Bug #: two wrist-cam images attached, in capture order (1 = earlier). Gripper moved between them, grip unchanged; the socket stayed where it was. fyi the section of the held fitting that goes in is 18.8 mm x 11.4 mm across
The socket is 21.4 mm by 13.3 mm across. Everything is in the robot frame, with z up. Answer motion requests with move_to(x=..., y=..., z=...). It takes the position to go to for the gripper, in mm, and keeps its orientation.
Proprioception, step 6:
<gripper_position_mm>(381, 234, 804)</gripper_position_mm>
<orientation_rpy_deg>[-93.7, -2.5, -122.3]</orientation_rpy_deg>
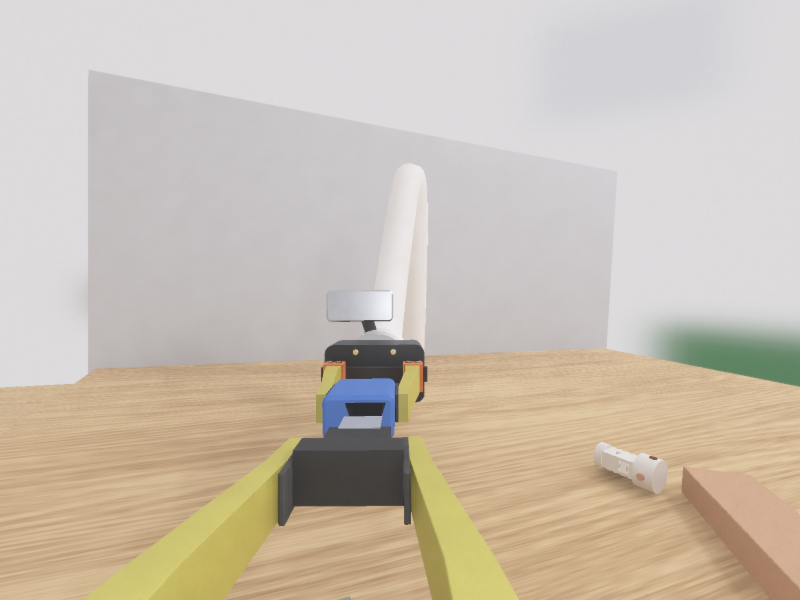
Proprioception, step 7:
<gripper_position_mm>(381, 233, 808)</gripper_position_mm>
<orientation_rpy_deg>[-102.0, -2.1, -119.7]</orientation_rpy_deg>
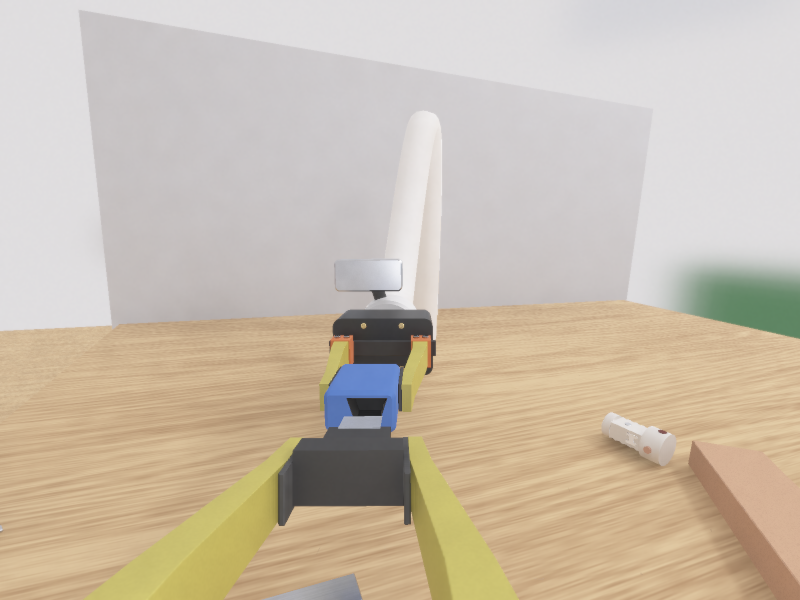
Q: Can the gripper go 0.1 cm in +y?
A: move_to(x=381, y=234, z=808)
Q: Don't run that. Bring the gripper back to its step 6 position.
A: move_to(x=381, y=234, z=804)
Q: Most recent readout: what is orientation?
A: [-102.0, -2.1, -119.7]
